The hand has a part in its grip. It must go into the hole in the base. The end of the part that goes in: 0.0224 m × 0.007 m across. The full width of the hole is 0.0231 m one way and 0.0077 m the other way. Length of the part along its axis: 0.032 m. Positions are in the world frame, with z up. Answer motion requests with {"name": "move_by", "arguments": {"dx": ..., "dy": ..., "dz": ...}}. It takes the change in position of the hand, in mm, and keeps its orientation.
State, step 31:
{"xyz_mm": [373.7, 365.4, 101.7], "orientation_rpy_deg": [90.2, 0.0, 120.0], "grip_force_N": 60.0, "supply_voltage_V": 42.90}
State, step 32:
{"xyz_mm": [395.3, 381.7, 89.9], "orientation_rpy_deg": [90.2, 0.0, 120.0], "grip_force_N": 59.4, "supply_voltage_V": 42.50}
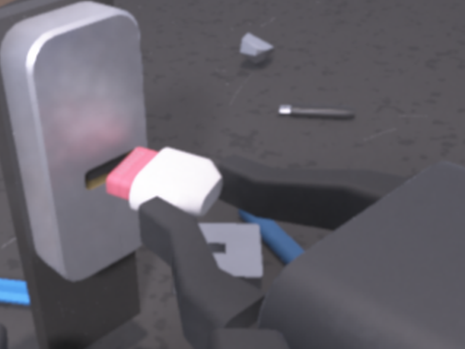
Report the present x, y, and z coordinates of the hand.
[395.3, 381.7, 89.9]

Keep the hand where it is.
{"name": "move_by", "arguments": {"dx": 0.0, "dy": 0.0, "dz": 0.0}}

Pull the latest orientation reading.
[90.2, 0.0, 120.0]
